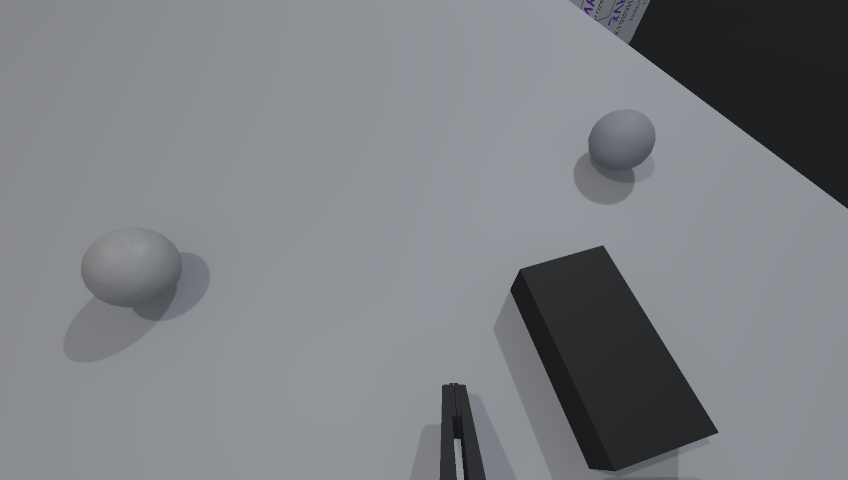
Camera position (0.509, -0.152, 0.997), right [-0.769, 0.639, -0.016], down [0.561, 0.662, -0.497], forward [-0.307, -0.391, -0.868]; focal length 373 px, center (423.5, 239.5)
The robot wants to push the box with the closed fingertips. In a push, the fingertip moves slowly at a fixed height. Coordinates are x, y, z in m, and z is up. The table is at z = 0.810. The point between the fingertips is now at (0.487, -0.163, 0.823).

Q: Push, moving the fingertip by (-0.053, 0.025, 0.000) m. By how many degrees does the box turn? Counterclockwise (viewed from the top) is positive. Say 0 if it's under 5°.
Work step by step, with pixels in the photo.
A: The push goes from (453, 393) to (578, 357).
In the photo, it goes mostly right.
The center of mass is at (596, 349).
The push's line passes through the center of mass.
Pushing right, through the center of mass, slides it with almost no turn.
Answer: 0

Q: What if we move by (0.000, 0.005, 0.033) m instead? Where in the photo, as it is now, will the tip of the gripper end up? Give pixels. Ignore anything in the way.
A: (468, 392)

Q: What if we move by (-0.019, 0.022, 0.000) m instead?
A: (520, 405)
